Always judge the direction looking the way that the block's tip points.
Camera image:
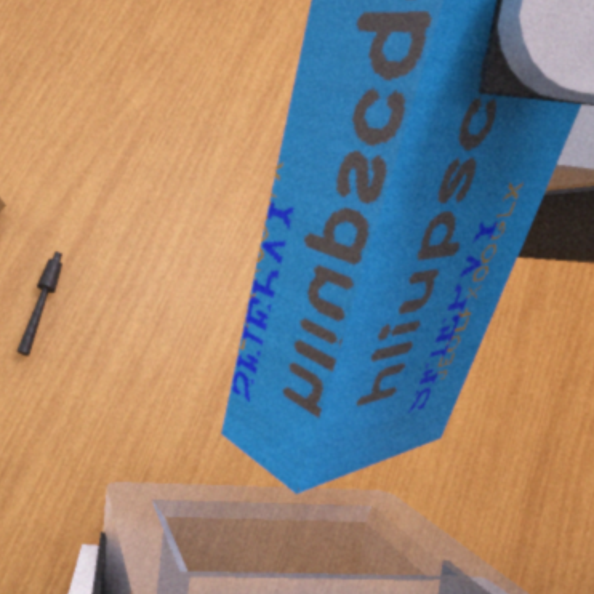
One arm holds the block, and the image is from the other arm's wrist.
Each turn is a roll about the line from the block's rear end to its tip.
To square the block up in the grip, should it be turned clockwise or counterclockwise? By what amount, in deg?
26° clockwise
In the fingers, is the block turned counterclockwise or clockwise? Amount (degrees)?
26° counterclockwise
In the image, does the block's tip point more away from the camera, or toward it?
Away
